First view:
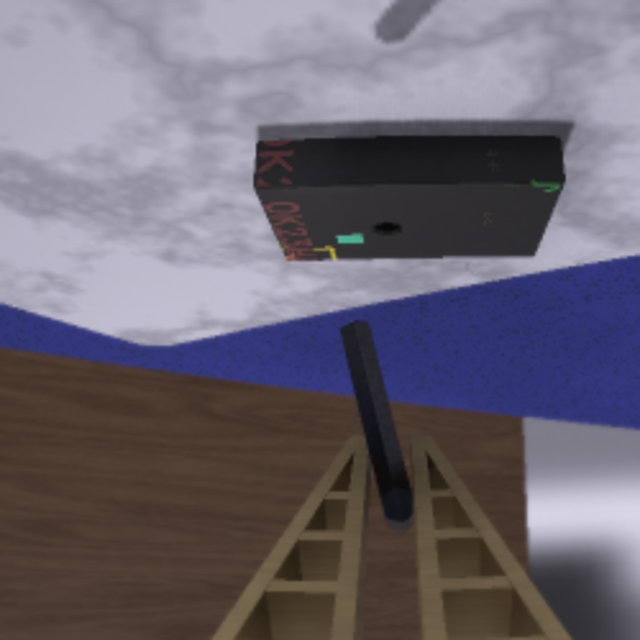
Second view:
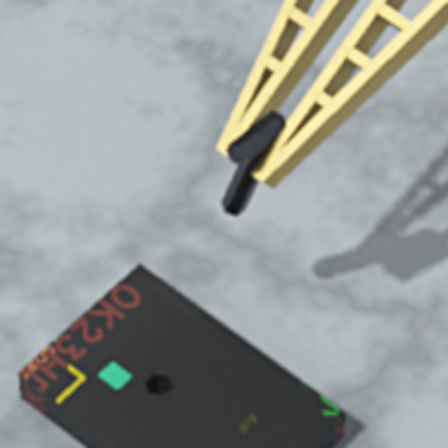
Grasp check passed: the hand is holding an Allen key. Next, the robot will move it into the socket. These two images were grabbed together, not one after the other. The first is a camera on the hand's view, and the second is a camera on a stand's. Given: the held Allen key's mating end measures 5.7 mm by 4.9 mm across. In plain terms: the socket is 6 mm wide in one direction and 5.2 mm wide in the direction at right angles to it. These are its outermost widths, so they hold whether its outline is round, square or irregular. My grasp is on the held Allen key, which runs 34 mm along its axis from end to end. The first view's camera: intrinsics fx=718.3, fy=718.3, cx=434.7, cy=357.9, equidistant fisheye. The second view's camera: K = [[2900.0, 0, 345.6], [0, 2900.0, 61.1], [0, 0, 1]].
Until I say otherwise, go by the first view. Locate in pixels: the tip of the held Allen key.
(354, 327)

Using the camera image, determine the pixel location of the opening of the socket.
(387, 229)

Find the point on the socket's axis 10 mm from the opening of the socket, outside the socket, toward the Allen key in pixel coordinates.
(387, 272)

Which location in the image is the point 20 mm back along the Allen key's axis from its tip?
(382, 441)

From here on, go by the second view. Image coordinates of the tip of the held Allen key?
(232, 207)

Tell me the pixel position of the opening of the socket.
(159, 382)

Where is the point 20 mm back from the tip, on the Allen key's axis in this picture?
(256, 156)

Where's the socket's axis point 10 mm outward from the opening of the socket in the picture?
(158, 356)

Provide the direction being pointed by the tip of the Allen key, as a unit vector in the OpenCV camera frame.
[-0.28, 0.57, 0.77]

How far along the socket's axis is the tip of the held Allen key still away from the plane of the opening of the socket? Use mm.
30.5 mm

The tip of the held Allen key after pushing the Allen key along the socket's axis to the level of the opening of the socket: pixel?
(231, 290)

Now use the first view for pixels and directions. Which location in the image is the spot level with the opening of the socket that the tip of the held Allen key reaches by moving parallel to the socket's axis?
(356, 164)

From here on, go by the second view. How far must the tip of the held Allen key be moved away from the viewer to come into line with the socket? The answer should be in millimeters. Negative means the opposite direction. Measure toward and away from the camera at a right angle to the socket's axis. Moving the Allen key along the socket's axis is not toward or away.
-24.4

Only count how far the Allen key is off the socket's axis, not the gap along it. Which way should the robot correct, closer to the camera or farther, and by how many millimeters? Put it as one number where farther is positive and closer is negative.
-24.4 mm

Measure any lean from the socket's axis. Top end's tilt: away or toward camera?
toward

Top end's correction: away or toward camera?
away

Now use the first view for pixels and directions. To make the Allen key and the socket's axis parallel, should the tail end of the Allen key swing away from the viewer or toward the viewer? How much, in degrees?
away, 7°

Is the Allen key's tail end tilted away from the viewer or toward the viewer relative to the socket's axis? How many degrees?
toward, 7°
